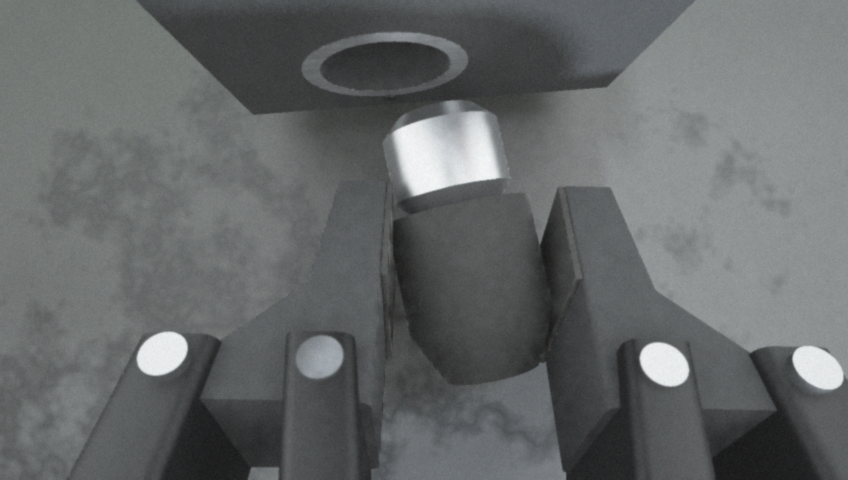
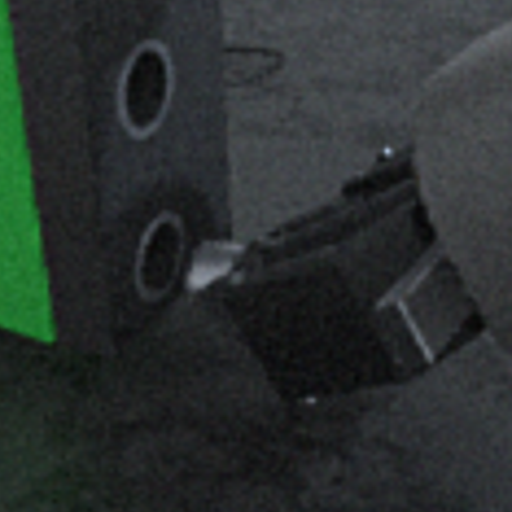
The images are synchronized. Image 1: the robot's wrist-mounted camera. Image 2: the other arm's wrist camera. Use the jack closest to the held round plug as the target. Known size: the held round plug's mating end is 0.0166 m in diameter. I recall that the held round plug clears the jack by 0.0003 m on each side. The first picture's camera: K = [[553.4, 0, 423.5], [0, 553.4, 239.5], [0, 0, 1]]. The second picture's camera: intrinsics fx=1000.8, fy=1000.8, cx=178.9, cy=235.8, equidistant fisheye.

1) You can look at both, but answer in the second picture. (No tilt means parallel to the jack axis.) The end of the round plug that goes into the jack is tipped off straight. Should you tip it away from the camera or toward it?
away

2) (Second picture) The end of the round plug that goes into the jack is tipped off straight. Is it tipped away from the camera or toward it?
toward

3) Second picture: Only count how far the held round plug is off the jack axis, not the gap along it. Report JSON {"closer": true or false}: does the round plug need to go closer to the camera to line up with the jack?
{"closer": true}

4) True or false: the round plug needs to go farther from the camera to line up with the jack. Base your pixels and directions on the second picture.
False

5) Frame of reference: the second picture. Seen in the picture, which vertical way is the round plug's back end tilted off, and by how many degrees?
Up, 4.4°

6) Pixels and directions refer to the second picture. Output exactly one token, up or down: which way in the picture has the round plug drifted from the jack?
down

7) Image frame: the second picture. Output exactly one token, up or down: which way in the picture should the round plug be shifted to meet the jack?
up
